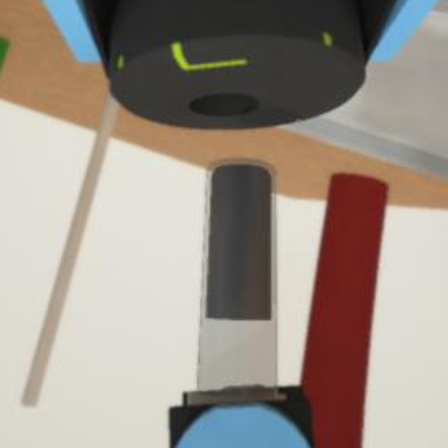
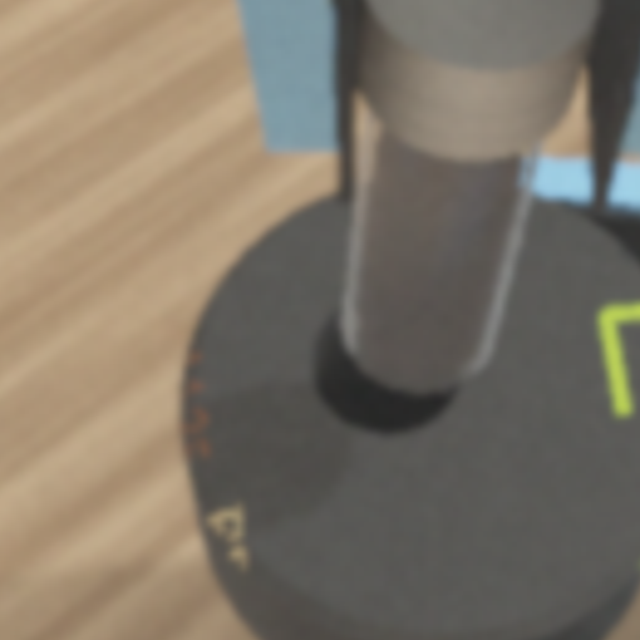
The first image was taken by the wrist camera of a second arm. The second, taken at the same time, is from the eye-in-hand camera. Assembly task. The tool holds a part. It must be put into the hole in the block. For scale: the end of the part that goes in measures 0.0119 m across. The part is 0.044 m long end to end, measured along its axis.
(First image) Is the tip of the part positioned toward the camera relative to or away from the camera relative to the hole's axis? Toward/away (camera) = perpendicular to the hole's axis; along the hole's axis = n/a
Toward

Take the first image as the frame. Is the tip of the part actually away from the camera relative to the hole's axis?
No

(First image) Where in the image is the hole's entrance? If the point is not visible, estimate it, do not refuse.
(224, 105)

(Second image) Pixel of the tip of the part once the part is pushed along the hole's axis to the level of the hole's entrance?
(413, 390)

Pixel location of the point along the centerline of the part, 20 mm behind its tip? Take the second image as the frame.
(443, 191)

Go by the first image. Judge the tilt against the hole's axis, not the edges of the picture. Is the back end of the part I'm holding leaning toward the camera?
Yes.

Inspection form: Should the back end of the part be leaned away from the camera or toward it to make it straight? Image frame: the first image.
The back end should be leaned 3° away from the camera.

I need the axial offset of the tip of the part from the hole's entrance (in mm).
11.9

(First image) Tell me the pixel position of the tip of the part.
(241, 166)

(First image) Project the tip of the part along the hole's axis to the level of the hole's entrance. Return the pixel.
(238, 100)

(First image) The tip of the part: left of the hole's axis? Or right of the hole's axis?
Right

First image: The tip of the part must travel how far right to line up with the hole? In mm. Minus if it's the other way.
-2.4

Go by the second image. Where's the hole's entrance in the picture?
(387, 363)

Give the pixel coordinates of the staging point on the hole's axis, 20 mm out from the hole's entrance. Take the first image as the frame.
(229, 217)

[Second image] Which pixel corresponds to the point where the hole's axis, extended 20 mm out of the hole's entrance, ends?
(392, 255)

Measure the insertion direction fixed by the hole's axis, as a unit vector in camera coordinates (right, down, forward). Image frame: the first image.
[-0.04, -0.93, 0.36]

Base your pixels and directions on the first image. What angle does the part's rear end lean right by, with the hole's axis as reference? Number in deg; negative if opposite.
-4

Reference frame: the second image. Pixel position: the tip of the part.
(418, 330)

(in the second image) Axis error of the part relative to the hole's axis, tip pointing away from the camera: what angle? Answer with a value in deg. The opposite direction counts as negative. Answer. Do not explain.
-4

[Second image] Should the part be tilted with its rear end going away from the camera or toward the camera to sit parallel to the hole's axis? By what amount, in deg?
4° toward
